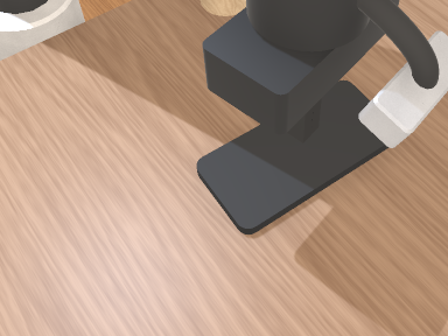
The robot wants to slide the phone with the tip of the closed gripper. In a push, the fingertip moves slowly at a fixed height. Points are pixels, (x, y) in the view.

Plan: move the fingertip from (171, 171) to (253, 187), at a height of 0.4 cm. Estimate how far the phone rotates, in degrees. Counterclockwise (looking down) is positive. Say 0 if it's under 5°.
17
